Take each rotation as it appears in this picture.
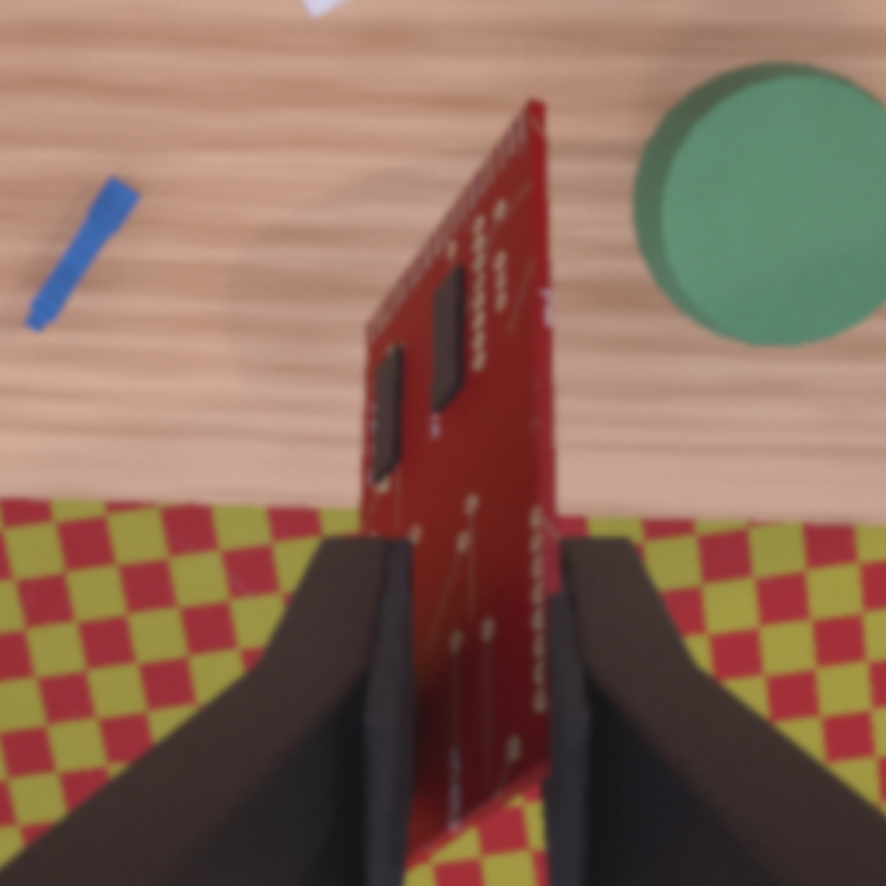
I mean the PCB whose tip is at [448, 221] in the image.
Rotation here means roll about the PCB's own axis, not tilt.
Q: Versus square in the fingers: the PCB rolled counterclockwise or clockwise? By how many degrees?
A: 26 degrees clockwise
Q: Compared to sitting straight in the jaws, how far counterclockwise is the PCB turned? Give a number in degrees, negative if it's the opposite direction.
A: -26
